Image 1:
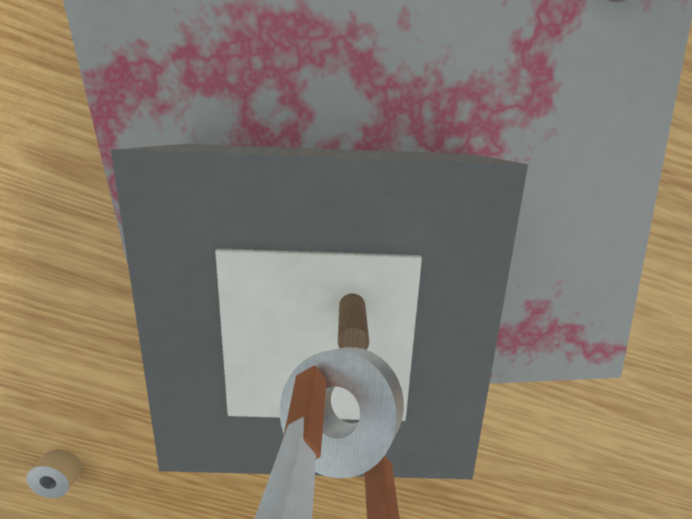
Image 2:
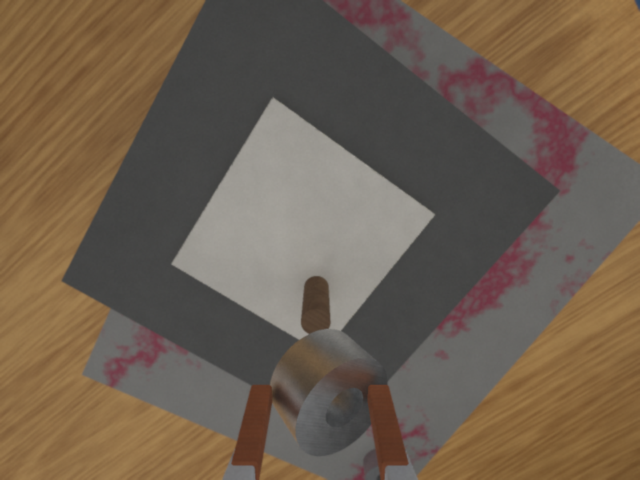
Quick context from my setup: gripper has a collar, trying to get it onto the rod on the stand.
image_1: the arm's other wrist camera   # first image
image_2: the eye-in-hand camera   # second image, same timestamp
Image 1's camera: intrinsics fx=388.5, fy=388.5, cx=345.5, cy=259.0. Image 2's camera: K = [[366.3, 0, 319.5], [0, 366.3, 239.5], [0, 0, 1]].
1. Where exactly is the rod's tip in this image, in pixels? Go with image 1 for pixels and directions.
(353, 342)
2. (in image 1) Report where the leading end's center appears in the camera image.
(351, 400)
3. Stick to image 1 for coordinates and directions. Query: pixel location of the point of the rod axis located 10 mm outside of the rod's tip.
(353, 354)
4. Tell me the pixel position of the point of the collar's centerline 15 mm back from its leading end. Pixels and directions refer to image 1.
(339, 409)
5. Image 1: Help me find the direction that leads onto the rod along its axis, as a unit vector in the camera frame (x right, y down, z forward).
[0.00, -0.31, 0.95]
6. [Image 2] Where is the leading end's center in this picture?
(314, 373)
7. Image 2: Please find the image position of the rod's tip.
(315, 322)
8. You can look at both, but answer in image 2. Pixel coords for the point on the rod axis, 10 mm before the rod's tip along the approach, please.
(315, 334)
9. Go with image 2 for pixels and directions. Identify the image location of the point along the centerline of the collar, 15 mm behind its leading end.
(338, 399)
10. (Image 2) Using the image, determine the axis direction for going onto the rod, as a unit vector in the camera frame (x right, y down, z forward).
[0.00, -0.31, 0.95]
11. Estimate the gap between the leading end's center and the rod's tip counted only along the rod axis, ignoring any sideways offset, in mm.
37.6 mm
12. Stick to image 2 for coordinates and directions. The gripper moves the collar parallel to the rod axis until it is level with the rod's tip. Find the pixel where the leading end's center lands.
(315, 319)
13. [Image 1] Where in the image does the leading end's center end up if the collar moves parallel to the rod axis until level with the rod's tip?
(350, 343)
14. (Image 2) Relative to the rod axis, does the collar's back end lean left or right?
Right
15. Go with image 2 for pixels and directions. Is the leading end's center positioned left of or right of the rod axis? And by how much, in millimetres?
Right, 0.1 mm
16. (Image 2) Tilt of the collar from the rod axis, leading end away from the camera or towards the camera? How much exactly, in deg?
Towards, 1 deg
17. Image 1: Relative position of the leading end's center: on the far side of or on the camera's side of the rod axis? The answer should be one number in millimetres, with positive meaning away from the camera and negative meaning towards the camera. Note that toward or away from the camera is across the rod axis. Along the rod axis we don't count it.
0.7
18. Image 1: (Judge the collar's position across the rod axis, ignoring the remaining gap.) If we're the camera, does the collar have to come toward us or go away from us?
toward us
